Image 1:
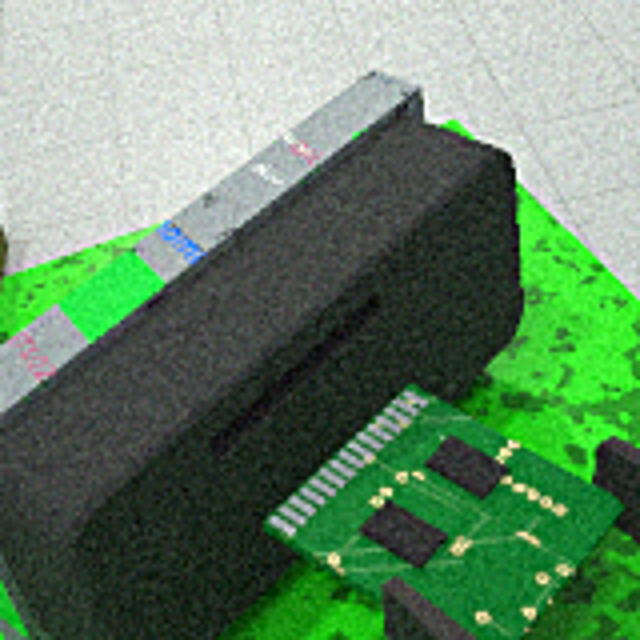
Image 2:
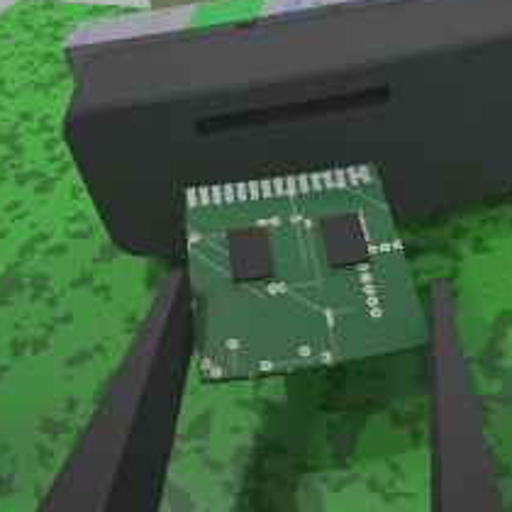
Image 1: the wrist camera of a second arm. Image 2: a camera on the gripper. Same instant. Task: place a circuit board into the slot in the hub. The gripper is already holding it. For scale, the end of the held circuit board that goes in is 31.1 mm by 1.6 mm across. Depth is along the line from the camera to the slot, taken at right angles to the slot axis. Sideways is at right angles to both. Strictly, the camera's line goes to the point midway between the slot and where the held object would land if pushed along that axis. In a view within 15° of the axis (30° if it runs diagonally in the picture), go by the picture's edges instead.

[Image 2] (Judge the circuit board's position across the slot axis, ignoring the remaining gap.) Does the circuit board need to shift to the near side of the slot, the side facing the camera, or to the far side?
near

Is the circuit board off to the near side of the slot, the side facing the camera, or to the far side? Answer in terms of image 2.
far

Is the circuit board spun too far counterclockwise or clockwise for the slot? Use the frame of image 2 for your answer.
Clockwise

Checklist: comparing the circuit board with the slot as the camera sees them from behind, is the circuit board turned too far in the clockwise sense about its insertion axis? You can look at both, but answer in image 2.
Yes

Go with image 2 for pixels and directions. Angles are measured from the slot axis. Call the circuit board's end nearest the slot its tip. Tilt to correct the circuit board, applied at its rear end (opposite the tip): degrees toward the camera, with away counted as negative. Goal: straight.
9°

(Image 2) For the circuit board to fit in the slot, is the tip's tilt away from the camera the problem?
No

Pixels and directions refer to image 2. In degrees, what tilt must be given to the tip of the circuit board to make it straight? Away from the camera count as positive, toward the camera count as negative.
+9°

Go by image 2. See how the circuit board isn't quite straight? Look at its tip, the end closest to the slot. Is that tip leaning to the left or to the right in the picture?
Left

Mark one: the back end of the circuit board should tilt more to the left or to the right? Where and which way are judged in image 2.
left

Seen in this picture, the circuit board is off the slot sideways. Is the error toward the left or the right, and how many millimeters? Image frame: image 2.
Toward the left, 3.7 mm

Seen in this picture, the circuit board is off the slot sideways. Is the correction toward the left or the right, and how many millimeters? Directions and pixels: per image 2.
Toward the right, 3.7 mm

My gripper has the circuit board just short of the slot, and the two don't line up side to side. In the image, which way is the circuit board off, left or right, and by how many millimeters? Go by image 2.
Left, 3.7 mm
